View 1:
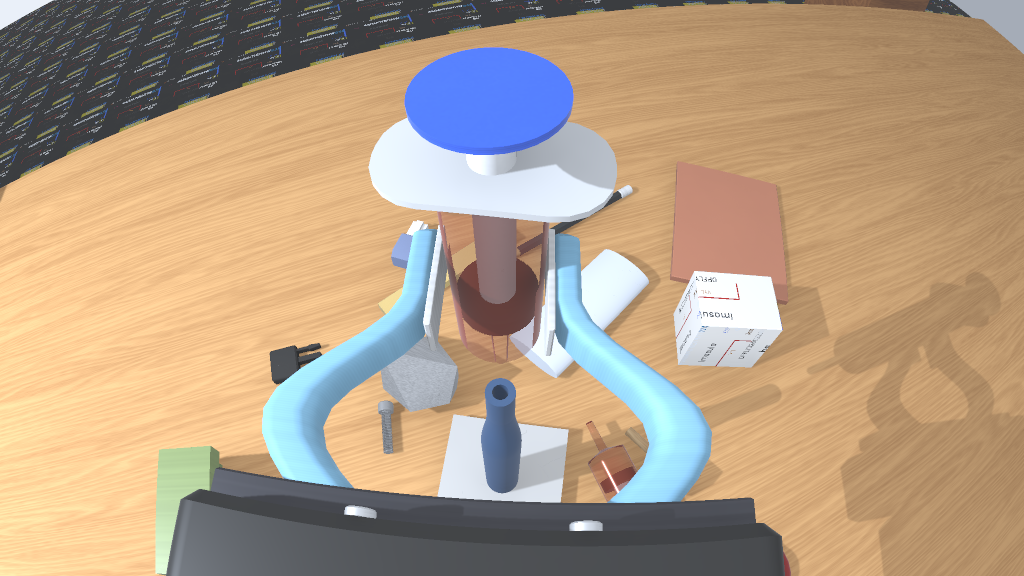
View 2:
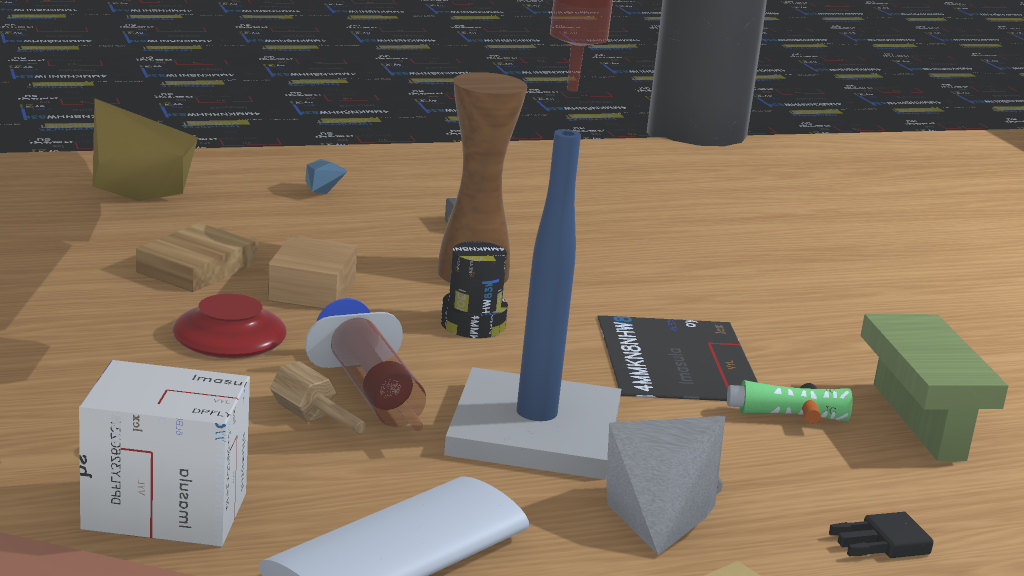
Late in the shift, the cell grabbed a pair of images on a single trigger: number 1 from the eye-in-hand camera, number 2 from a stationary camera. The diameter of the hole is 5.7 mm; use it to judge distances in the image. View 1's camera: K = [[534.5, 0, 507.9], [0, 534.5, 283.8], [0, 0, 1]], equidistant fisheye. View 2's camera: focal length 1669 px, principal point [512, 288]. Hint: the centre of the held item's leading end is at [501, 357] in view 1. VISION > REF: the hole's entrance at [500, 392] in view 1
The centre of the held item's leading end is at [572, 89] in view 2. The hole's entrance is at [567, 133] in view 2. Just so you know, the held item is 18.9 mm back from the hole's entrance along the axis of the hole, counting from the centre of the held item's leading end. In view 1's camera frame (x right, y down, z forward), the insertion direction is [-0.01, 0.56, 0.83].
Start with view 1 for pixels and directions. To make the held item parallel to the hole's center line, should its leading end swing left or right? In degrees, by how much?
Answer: 0.8° left

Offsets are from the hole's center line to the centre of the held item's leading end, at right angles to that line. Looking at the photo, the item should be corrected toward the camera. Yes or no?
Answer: Yes

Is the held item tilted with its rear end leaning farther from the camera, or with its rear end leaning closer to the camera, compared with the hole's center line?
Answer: Closer

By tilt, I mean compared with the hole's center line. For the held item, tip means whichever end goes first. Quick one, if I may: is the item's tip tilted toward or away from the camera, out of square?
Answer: Away

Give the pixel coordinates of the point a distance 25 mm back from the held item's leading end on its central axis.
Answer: [499, 319]

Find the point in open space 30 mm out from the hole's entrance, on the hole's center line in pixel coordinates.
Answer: [499, 352]

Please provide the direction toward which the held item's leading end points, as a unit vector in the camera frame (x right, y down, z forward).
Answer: [0.01, 0.54, 0.84]

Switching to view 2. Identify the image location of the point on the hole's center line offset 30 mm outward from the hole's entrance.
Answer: [575, 60]

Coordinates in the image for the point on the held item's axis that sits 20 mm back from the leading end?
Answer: [578, 39]

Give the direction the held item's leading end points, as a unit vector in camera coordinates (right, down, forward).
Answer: [-0.11, 0.93, 0.36]

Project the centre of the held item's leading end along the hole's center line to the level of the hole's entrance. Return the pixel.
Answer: [567, 136]

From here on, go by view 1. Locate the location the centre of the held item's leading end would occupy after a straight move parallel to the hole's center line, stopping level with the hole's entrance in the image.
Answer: [501, 382]
